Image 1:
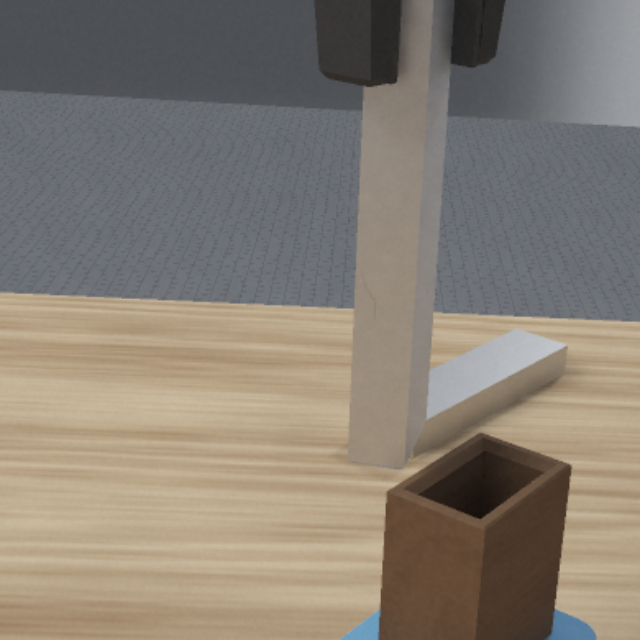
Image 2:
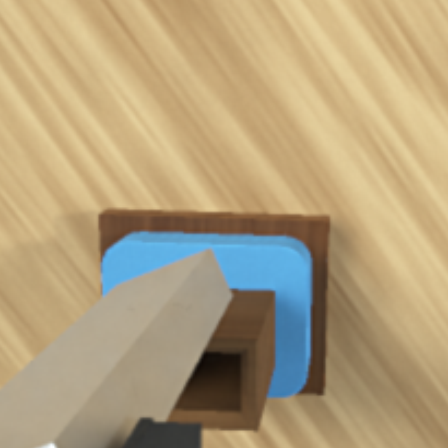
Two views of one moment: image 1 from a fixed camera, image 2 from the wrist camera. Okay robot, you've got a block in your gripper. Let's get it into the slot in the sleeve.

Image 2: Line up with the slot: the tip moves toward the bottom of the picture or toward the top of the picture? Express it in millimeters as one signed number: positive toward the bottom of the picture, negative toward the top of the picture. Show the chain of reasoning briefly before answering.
Tip at (175,289), slot at (184,384)
Gap along the axis ≈ 0.2 mm
Pushed straight in, it lands at (175,288)
Its miss has a component of 95.3 px toward the top of the picture
Scale that way ≈ 5.1 px/mm
Offset = 95.3 / 5.1 = 18.7 mm
Final answer: 18.7
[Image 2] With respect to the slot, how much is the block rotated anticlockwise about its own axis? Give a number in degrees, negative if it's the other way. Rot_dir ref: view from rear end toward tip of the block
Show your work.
Across its tip, its midline runs from (166,269) to (184,308)
Matched to the slot, that would run from (175,267) to (176,310)
So it's rolled about 23° anticlockwise
Final answer: 23
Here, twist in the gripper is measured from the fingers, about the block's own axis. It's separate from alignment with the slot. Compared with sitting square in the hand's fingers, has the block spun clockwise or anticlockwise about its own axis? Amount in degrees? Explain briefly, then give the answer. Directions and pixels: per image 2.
Across its tip, its midline runs from (166,269) to (184,308)
Square in the fingers, that would run from (175,267) to (176,310)
So it's rolled about 23° anticlockwise
Final answer: 23° anticlockwise
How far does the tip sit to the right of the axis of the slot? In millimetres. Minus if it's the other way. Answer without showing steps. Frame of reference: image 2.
-0.5
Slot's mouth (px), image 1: (482,476)
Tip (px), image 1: (388,443)
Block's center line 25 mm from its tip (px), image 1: (395,308)
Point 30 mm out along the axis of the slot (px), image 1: (497,308)
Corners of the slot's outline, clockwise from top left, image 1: (415,488), (485,443), (545,464), (478,513)
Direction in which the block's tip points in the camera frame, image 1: [-0.07, 0.92, 0.38]
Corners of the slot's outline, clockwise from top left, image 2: (126,352), (240,355), (240,415), (128,411)
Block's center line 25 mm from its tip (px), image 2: (140,331)
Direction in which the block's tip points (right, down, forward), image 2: [0.01, -0.26, 0.97]
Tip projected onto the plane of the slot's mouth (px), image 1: (387,444)
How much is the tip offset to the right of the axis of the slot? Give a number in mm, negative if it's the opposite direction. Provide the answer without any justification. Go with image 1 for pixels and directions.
-16.4
